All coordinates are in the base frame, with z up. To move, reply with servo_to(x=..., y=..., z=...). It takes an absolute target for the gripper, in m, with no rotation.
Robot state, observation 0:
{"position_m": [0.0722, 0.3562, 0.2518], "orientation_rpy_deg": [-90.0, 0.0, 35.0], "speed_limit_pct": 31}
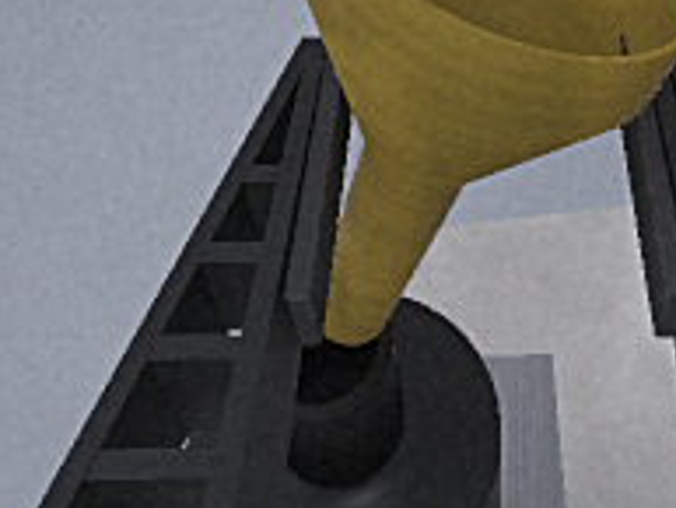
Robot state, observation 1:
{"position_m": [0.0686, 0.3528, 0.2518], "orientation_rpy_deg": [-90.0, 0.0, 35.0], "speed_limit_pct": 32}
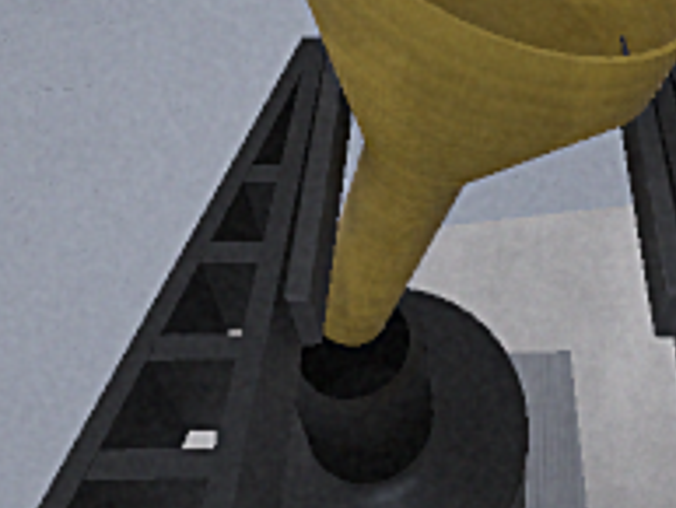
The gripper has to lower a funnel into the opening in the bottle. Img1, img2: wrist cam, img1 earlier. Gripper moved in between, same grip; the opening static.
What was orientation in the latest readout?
[-90.0, 0.0, 35.0]
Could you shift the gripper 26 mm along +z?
servo_to(x=0.0686, y=0.3528, z=0.2778)
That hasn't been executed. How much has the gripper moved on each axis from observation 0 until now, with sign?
[-0.0036, -0.0034, 0.0000]
